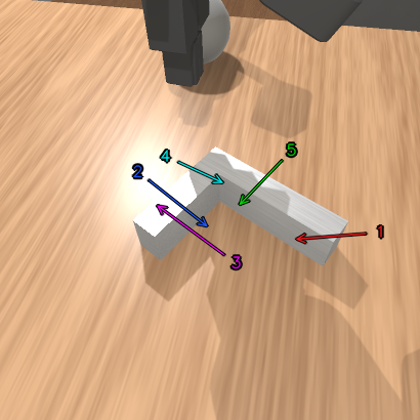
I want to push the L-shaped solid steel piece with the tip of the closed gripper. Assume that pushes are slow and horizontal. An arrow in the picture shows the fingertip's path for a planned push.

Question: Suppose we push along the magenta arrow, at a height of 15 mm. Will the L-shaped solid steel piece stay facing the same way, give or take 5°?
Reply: No
